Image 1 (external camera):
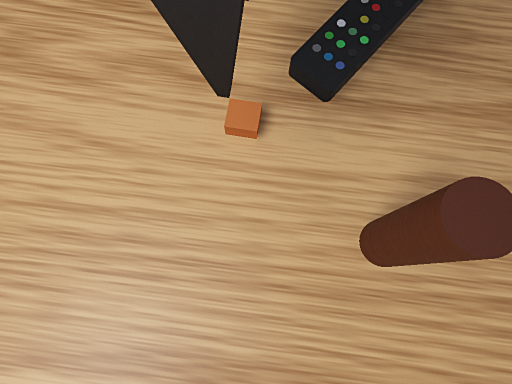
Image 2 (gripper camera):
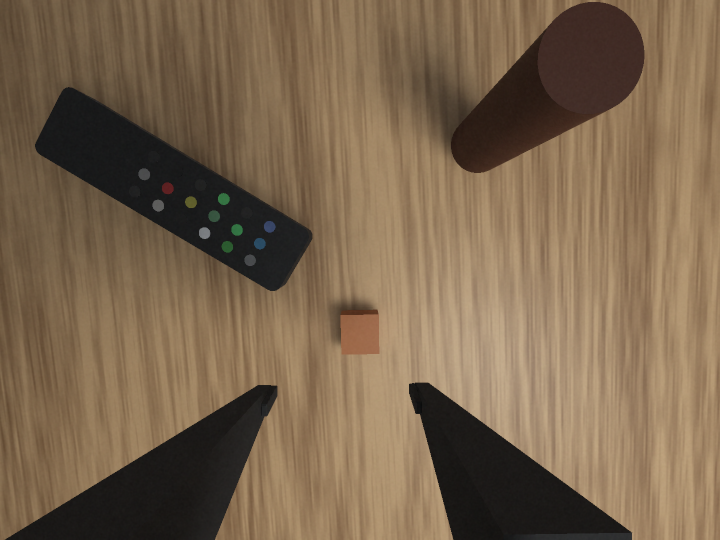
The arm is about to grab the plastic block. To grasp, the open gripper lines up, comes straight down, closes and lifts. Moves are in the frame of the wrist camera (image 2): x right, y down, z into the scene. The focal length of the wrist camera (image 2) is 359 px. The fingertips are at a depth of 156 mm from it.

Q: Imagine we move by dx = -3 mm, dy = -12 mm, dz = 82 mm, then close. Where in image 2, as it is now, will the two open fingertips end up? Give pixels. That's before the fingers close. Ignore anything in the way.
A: [300, 331] and [386, 329]

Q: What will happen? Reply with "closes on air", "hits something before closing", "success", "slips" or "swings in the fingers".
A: success
